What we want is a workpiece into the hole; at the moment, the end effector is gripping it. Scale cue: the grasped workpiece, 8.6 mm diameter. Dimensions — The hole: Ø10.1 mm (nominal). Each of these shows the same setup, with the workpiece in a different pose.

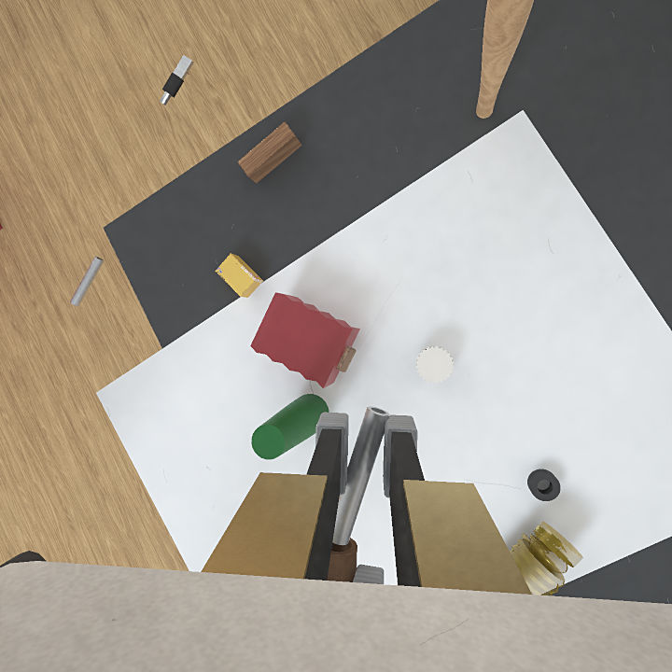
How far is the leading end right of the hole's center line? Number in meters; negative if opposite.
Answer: -0.0004
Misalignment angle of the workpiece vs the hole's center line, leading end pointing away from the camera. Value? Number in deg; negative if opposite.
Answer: 1.0
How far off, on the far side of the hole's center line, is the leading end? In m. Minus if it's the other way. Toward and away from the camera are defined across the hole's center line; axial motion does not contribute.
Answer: -0.0068
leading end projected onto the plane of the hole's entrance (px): (337, 554)

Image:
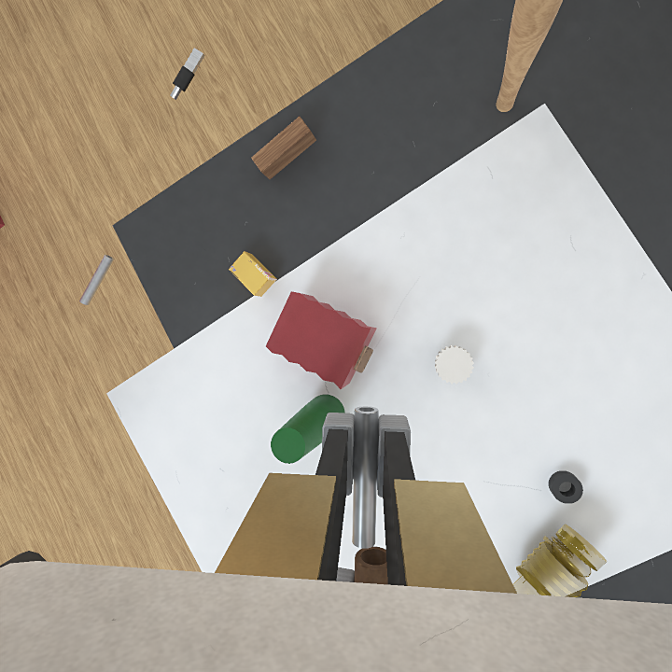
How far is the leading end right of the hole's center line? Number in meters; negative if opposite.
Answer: -0.0041
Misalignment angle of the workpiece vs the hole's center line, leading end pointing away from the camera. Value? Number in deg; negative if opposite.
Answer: 1.0
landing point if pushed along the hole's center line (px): (363, 556)

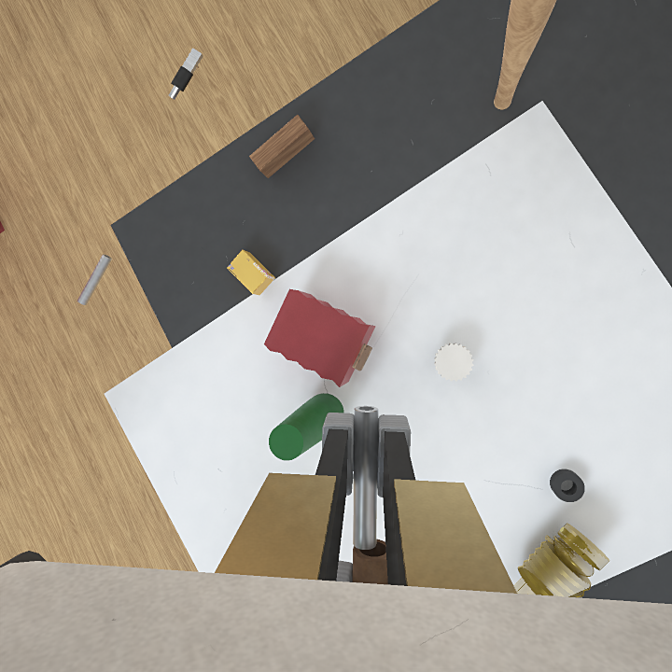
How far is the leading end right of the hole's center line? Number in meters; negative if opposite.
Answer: -0.0031
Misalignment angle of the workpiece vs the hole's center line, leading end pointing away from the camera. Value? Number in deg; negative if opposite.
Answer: -0.3
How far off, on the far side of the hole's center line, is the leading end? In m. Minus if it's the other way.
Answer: 0.0013
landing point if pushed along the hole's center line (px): (364, 546)

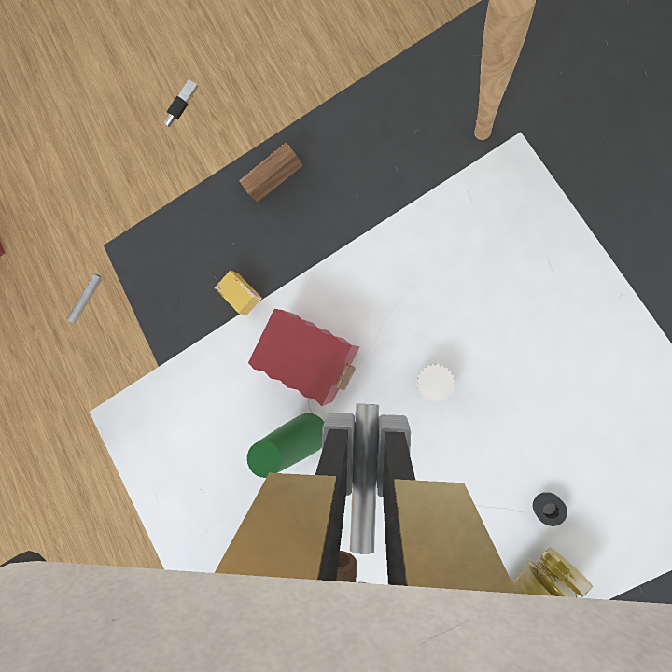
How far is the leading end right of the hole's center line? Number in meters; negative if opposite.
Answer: 0.0088
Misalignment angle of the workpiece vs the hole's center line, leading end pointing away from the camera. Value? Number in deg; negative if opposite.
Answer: -11.6
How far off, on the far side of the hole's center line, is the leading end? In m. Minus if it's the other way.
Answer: -0.0061
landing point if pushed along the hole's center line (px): (361, 570)

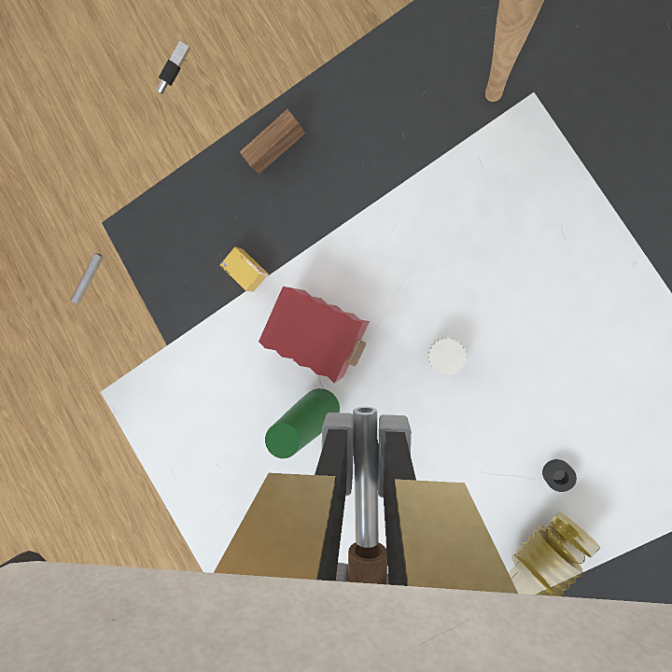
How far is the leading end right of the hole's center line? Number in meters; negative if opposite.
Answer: -0.0003
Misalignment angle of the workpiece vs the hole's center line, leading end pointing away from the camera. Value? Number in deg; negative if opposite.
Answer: 1.7
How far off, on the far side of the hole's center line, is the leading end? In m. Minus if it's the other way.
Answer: -0.0001
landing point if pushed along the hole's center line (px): (367, 550)
